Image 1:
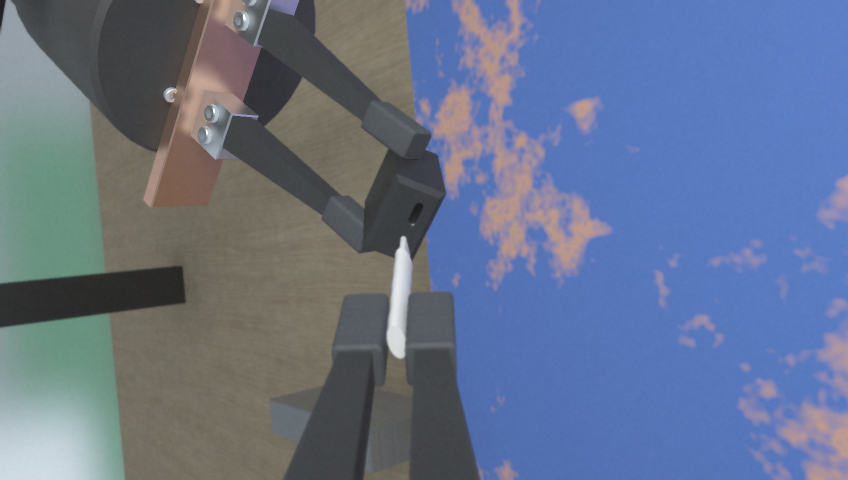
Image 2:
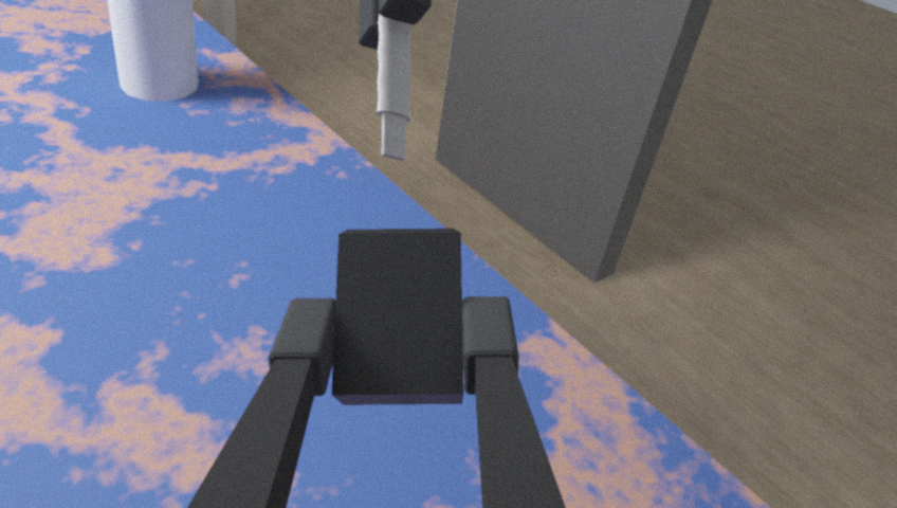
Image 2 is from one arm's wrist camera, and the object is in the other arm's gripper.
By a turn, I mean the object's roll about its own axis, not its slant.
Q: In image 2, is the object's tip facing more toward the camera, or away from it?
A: toward

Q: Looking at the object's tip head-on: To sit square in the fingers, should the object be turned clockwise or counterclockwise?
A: counterclockwise

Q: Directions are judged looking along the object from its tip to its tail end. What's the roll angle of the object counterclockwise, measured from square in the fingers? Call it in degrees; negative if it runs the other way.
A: -9

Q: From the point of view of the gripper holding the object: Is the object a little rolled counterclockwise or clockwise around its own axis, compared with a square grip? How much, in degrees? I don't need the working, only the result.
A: counterclockwise, 9°
